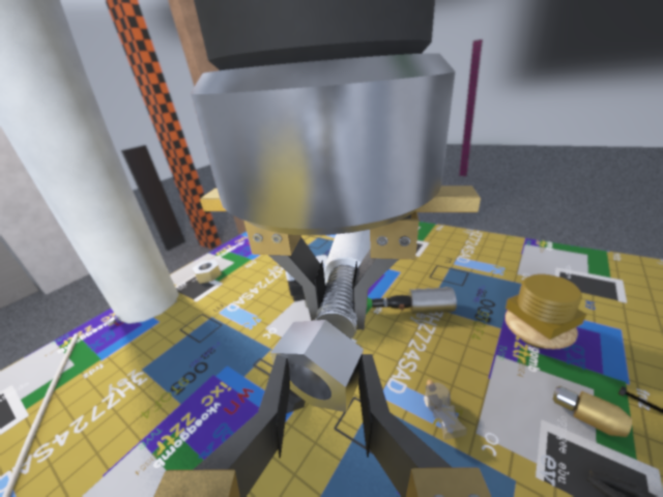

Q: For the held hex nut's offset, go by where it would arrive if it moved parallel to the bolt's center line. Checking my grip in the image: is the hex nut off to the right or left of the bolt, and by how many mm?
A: Left, 1 mm
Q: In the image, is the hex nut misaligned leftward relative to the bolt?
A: Yes
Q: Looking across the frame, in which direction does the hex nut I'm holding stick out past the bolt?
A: To the left.
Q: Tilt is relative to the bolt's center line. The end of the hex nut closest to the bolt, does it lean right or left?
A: It leans right.
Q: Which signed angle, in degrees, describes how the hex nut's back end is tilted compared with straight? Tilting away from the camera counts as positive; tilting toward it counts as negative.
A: +11°
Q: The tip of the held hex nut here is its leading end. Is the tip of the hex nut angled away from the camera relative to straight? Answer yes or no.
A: no
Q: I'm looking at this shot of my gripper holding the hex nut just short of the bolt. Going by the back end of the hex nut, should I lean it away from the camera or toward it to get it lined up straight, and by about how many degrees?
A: Toward the camera, 11°
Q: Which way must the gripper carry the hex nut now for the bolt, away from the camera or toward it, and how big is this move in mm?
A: Toward the camera, 2 mm.
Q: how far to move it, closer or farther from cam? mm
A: closer, 2 mm
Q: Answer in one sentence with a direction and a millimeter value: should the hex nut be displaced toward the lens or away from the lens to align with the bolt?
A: It should be displaced 2 mm toward the lens.
